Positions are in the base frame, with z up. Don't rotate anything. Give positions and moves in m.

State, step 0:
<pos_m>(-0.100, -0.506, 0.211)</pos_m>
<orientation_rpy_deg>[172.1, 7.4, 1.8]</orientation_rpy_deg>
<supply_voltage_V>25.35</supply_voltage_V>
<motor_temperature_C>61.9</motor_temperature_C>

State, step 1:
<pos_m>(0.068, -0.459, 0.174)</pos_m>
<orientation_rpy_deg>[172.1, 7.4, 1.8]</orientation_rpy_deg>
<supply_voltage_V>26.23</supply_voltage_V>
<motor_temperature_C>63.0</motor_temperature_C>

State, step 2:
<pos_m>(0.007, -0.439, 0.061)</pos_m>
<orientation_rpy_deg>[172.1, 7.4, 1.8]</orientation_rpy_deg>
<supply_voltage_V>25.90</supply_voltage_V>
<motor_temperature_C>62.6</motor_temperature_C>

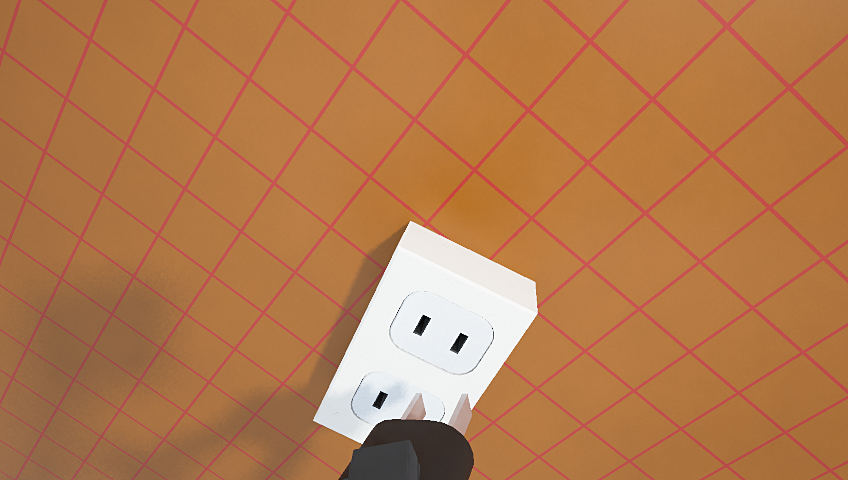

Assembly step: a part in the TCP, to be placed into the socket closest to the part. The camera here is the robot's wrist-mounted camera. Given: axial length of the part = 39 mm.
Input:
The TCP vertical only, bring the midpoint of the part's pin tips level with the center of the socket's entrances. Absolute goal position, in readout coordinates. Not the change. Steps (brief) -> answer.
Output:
Now at (0.007, -0.439, 0.061)
Move by (0.000, 0.000, -0.027)
x: 0.007 + 0.000 = 0.007
y: -0.439 + 0.000 = -0.439
z: 0.061 - 0.027 = 0.034
So: (0.007, -0.439, 0.034)
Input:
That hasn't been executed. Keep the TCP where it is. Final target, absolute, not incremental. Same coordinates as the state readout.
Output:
(0.007, -0.439, 0.061)
